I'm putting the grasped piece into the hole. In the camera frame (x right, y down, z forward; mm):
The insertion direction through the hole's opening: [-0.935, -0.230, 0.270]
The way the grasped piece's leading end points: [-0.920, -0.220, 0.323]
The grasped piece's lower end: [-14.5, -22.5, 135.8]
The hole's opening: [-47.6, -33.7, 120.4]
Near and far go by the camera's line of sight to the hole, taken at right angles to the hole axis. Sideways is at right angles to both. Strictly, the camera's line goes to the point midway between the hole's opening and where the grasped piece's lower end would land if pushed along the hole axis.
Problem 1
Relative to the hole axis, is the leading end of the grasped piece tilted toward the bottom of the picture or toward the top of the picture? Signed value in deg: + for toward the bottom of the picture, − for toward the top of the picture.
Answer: 1

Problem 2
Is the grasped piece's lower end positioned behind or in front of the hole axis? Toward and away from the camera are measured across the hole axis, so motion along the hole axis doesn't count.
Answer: Behind

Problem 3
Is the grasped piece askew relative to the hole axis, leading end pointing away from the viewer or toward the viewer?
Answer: Away

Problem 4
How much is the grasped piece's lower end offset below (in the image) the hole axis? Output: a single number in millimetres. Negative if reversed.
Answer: 7
